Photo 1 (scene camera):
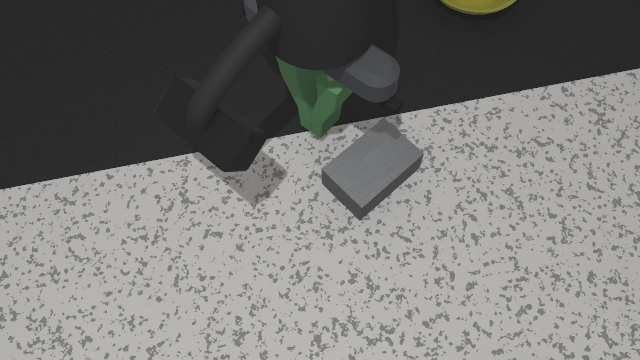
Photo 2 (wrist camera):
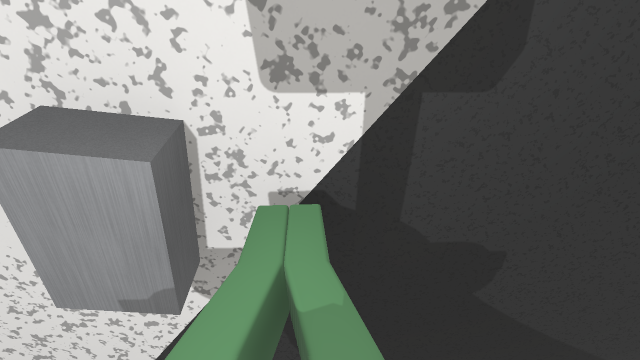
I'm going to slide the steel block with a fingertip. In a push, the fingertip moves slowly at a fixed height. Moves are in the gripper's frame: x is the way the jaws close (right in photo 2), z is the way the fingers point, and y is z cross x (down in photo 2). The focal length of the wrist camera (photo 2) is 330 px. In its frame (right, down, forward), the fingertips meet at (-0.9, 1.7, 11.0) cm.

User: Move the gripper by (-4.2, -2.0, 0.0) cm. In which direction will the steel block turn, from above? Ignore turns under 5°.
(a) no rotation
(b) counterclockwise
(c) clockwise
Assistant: b
